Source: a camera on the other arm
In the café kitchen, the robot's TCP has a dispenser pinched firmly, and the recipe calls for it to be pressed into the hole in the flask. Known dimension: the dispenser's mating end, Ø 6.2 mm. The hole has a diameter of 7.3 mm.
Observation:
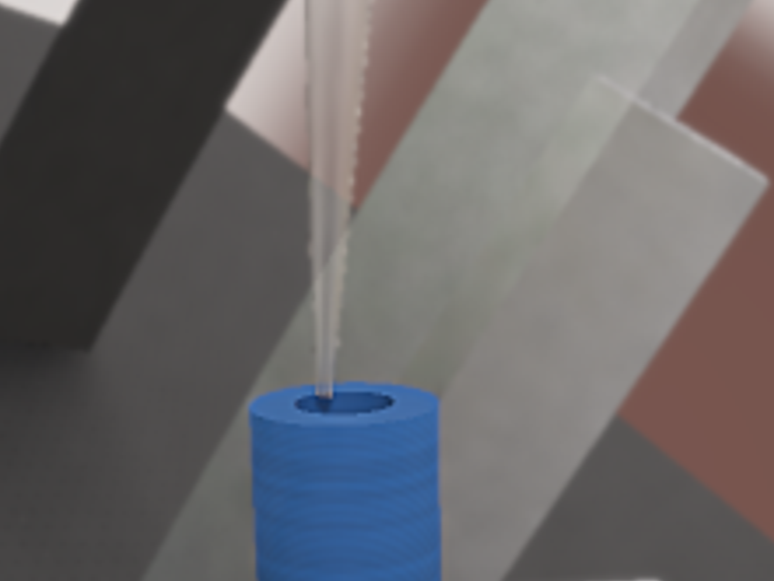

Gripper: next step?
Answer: Swing the dispenser's rear end 3° left and 3° to the far side, pivoting on its tip. Move the dispenser 1 mm right and 2 mm to the near side. Then guide it straight in.
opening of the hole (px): (344, 402)
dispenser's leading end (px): (324, 394)
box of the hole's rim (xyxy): [293, 391, 394, 414]
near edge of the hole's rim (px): (344, 414)
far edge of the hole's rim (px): (343, 391)
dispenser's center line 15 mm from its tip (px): (330, 192)
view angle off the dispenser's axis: 74°
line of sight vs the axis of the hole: 77°
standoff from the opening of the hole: 0 mm
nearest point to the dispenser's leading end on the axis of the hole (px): (344, 400)
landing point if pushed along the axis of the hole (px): (324, 397)
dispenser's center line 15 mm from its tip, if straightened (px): (319, 191)
